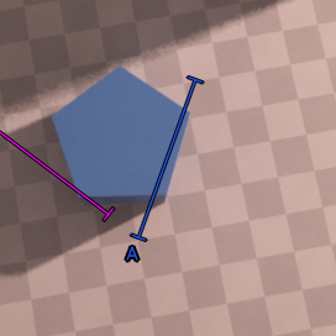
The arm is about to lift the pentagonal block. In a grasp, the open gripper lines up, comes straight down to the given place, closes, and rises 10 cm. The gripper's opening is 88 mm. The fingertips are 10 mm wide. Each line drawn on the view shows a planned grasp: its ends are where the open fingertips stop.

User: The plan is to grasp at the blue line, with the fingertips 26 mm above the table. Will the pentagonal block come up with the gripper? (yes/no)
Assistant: yes
